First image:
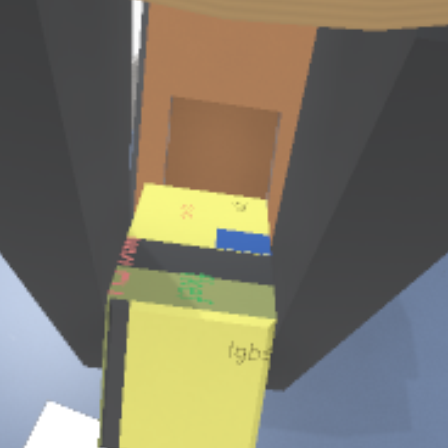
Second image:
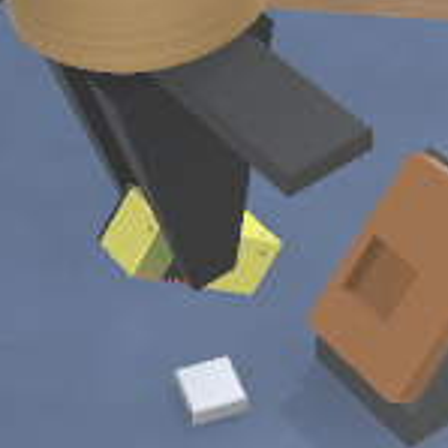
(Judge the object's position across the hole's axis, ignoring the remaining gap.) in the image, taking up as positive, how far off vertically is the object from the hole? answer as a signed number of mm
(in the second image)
+1 mm

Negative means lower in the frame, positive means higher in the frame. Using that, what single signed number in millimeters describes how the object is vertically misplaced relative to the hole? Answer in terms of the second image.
+1 mm

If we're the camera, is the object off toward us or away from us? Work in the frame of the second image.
away from us
